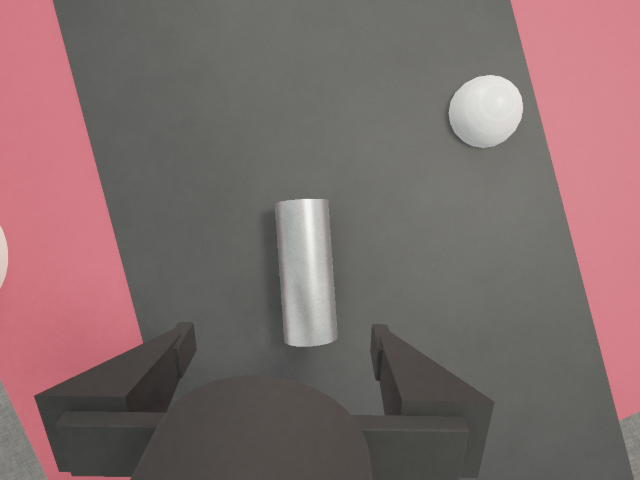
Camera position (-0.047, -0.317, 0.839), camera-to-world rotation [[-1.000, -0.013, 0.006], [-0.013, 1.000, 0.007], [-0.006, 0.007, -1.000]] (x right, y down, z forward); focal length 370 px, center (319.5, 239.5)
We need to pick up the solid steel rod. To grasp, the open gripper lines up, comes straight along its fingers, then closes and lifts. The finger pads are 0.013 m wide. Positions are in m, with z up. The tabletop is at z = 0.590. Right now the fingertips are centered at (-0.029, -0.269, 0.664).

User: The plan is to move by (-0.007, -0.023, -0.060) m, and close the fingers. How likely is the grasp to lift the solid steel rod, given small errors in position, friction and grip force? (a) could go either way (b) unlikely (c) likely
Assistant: c
